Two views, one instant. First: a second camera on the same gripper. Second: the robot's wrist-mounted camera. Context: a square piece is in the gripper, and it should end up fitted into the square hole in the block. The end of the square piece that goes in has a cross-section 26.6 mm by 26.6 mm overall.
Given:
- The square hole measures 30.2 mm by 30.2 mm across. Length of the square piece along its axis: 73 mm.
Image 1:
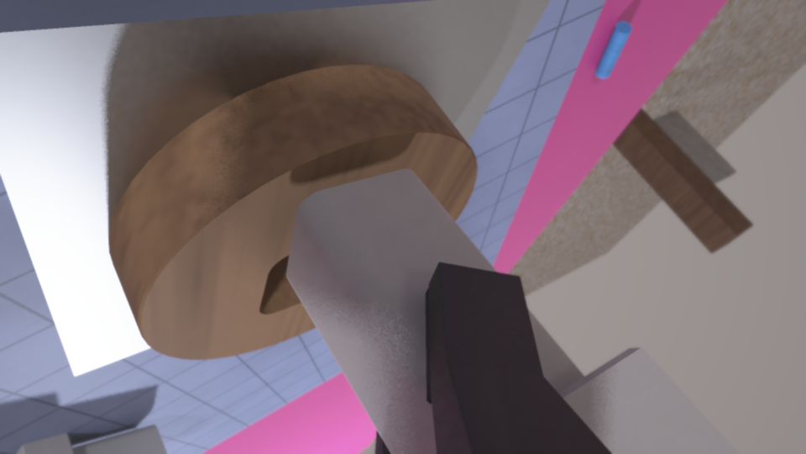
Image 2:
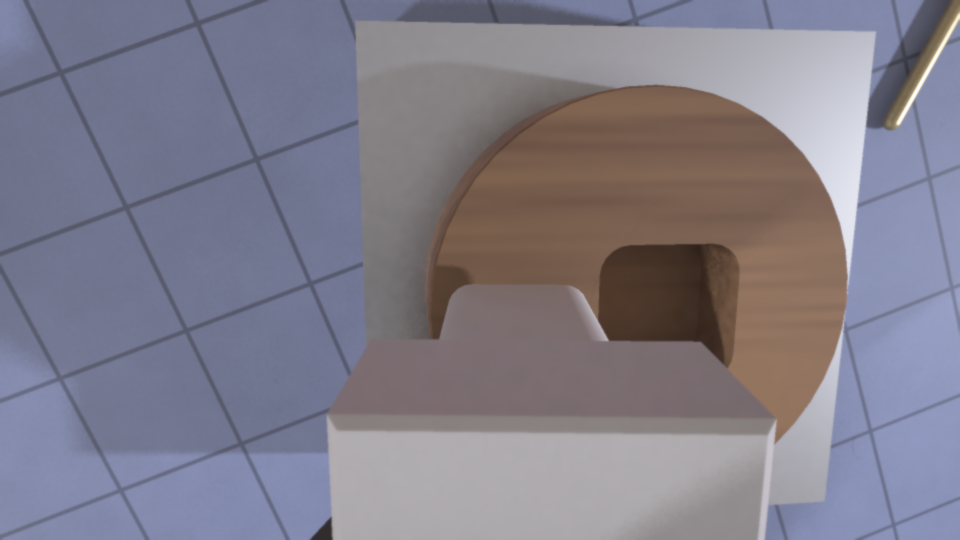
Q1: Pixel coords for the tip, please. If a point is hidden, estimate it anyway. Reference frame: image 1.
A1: (350, 227)

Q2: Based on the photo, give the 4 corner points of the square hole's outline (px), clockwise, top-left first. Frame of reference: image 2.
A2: (600, 245), (742, 243), (731, 381), (595, 386)

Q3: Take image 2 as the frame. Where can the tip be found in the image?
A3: (517, 351)

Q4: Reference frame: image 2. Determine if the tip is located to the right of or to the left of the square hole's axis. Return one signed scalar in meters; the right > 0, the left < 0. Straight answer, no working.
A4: -0.033

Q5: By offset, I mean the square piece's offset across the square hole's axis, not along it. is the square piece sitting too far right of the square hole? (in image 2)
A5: no

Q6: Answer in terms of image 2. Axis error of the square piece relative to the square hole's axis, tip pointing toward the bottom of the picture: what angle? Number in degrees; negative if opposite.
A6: -0.7

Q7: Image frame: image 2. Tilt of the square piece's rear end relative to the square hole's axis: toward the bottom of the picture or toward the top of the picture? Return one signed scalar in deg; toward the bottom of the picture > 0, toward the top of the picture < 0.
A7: 0.7

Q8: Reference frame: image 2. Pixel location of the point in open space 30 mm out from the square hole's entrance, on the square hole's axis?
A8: (738, 361)

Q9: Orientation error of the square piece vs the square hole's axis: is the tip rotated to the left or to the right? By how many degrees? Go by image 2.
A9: 7.6° right

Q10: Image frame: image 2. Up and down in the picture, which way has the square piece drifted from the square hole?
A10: Down

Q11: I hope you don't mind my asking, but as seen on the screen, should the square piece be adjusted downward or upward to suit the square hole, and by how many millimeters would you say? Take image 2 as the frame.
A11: Upward, 4 mm

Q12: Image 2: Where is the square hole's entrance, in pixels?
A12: (668, 315)

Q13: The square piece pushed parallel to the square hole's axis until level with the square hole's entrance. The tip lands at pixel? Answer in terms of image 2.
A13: (510, 339)

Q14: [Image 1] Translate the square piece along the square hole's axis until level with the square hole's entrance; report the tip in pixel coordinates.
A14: (332, 197)

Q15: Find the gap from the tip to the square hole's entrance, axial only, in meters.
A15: 0.008

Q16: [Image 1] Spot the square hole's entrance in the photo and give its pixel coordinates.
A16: (318, 272)

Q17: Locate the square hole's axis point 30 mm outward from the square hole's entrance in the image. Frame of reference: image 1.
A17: (375, 375)

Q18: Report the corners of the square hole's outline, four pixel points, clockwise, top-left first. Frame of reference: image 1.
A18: (271, 259), (383, 223), (353, 282), (256, 320)

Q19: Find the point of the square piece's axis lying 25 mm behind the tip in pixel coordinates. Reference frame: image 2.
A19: (522, 402)

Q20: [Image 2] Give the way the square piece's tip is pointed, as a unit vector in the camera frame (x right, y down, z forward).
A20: [0.02, -0.20, 0.98]

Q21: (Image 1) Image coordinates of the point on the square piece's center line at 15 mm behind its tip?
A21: (389, 282)
